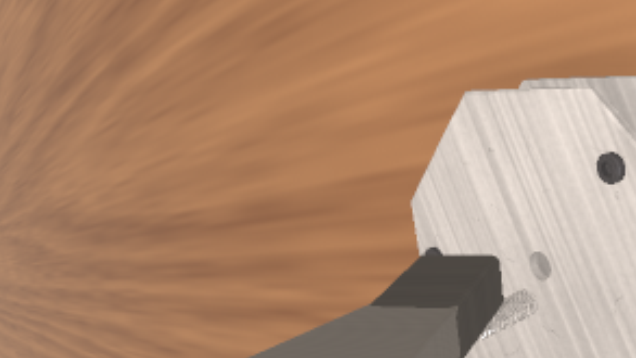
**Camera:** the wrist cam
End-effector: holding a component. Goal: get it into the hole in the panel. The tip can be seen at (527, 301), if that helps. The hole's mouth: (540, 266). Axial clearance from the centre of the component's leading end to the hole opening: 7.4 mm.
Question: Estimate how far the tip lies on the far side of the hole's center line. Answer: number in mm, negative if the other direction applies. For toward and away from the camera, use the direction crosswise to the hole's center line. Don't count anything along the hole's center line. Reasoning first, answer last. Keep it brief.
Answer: Tip at (527, 301), hole at (540, 266)
Gap along the axis ≈ 7.4 mm
Pushed straight in, it lands at (563, 285)
Its miss has a component of 14.4 px nearer to the camera
Scale that way ≈ 4.48 px/mm
Offset = 14.4 / 4.48 = 3.2 mm
Answer: -3.2

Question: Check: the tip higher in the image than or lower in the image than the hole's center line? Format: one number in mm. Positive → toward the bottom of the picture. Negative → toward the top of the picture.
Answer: +4.0
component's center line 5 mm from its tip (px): (502, 314)
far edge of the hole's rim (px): (531, 270)
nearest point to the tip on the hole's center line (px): (503, 281)
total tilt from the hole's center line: 1°
